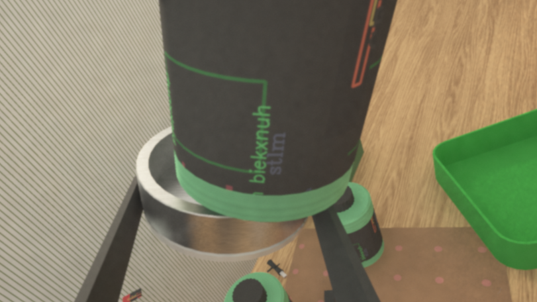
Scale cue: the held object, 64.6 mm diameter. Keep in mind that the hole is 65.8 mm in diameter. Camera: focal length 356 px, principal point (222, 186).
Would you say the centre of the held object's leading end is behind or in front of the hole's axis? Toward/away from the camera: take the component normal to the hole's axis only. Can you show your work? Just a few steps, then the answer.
Leading end at (260, 167), hole at (226, 156)
Gap along the axis ≈ 4.3 mm
Pushed straight in, it lands at (259, 176)
Its miss has a component of 19.3 px toward the viewer
Scale that way ≈ 1.39 px/mm
Offset = 19.3 / 1.39 = 13.9 mm
Final answer: in front
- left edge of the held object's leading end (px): (182, 165)
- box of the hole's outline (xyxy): [148, 120, 304, 207]
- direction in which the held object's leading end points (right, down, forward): [0.00, 0.79, 0.61]
